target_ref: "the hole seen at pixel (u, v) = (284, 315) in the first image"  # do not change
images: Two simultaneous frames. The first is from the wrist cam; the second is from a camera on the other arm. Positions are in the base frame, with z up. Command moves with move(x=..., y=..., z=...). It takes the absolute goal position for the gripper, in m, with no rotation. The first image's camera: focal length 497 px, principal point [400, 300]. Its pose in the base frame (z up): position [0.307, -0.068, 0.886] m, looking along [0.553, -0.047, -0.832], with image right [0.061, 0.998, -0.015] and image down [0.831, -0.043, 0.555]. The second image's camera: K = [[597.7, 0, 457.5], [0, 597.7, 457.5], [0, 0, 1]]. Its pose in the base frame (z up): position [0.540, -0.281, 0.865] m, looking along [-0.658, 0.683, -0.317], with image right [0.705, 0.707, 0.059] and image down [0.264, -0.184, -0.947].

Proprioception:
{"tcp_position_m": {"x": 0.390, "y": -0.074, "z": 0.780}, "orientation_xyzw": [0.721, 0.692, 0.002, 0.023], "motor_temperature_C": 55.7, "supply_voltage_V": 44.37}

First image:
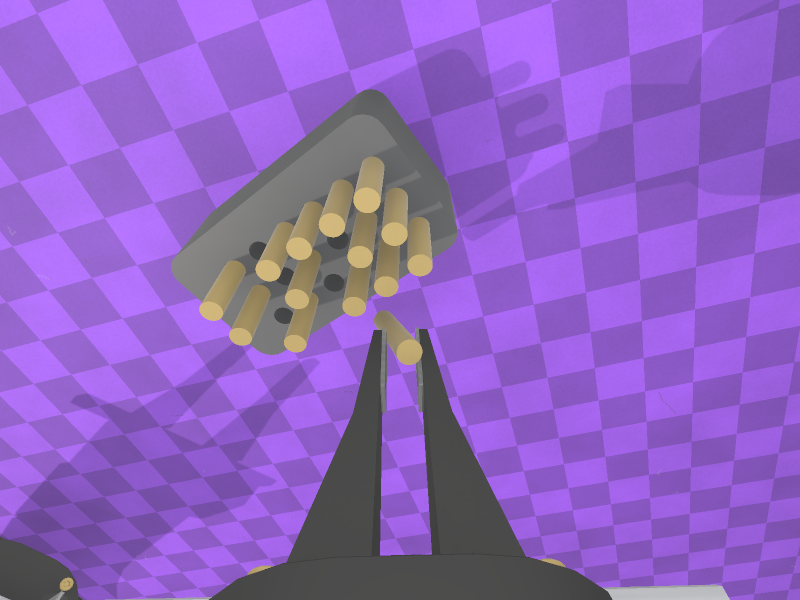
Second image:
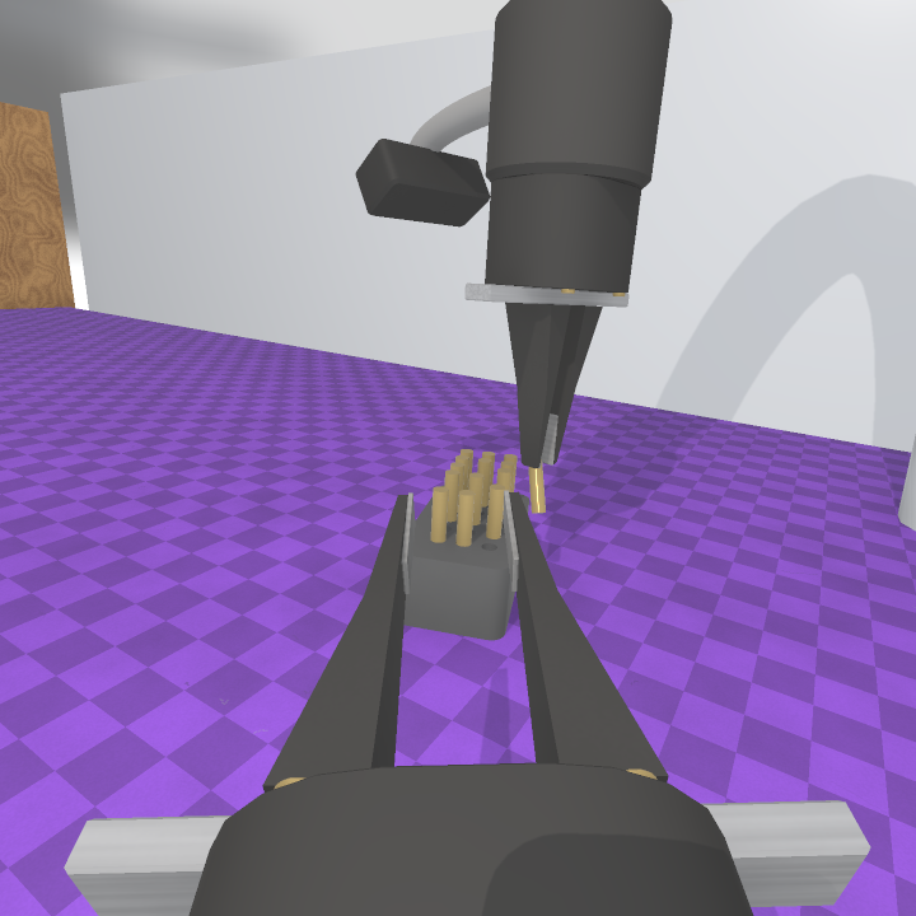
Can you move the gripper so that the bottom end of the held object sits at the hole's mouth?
move(x=0.391, y=-0.107, z=0.774)

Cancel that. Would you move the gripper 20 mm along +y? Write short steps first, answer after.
Now at {"x": 0.390, "y": -0.074, "z": 0.780}
Move by {"x": 0.000, "y": 0.020, "z": 0.000}
x: 0.390 + 0.000 = 0.390
y: -0.074 + 0.020 = -0.054
z: 0.780 + 0.000 = 0.780
=> move(x=0.390, y=-0.054, z=0.780)

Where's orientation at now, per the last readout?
[0.721, 0.692, 0.002, 0.023]
